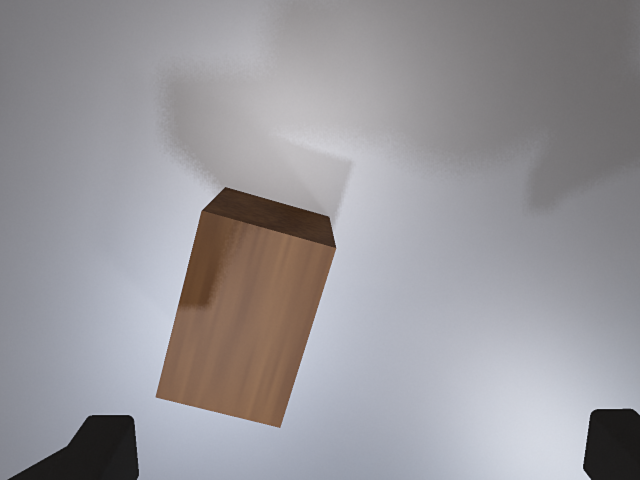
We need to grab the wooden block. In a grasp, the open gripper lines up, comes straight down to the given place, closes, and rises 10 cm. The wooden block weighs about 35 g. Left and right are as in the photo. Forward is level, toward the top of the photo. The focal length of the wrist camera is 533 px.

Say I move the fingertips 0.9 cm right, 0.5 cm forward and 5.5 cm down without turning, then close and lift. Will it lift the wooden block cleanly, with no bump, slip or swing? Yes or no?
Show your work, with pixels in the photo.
Open fingertips: [232, 302] and [517, 300]
Their height above the table: 2.0 cm
Way in: a finger hits the wooden block at [218, 304].
Answer: No

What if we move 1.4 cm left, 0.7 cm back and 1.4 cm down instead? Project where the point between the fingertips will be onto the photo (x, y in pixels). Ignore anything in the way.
[284, 432]

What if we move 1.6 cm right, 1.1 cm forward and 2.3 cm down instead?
[428, 329]

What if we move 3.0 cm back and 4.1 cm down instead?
[344, 446]
